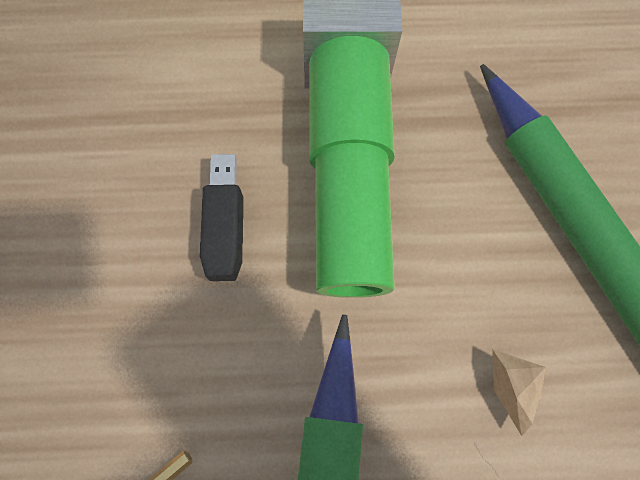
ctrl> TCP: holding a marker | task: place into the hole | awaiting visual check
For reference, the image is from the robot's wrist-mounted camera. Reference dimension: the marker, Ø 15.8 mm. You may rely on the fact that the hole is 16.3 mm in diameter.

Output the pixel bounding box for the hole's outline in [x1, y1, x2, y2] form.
[327, 285, 382, 296]
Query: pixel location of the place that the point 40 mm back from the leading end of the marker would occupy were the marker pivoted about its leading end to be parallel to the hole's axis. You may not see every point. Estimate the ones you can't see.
(347,465)
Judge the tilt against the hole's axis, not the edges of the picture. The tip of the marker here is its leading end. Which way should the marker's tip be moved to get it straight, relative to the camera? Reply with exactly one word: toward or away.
toward
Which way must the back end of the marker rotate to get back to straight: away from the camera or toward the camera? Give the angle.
Away from the camera, 3°
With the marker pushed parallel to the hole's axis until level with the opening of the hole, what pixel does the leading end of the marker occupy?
(344,291)
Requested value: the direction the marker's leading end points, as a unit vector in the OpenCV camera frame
[0.12, -0.93, 0.34]
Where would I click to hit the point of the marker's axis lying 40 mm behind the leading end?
(329,465)
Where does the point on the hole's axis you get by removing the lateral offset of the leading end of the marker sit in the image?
(355,315)
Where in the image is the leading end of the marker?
(344,315)
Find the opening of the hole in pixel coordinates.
(355,291)
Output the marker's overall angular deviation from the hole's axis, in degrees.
8°
